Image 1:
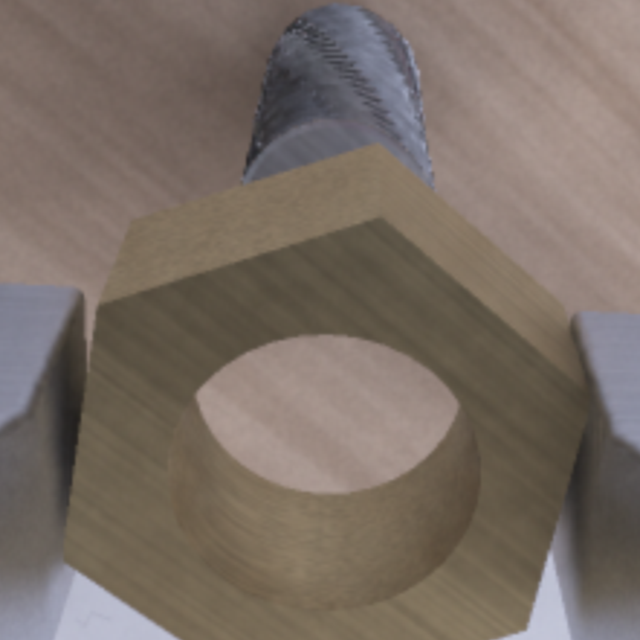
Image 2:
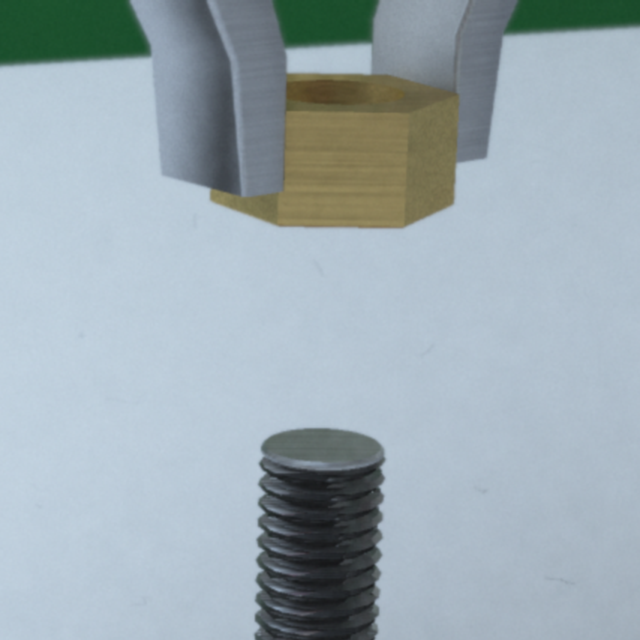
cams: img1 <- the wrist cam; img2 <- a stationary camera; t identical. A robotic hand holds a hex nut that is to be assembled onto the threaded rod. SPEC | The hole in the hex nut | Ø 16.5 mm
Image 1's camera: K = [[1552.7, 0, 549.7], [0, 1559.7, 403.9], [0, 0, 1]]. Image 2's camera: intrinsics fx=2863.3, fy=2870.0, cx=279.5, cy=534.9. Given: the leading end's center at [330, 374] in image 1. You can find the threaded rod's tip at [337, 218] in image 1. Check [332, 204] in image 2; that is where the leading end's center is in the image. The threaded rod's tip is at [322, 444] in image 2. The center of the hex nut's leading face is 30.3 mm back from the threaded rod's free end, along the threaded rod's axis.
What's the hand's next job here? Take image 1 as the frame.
It's lined up and straight, so push it straight on.
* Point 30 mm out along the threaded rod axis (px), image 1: [331, 374]
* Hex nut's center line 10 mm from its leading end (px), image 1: [327, 448]
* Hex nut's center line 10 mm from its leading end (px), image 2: [335, 122]
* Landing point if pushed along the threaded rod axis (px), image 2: [324, 445]
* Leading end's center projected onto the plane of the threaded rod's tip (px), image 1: [336, 216]
